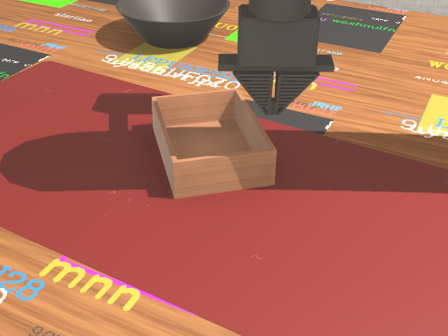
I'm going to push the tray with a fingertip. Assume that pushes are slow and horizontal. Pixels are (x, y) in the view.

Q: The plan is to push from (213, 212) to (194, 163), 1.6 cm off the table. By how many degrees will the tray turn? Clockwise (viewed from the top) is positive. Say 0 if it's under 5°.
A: 13
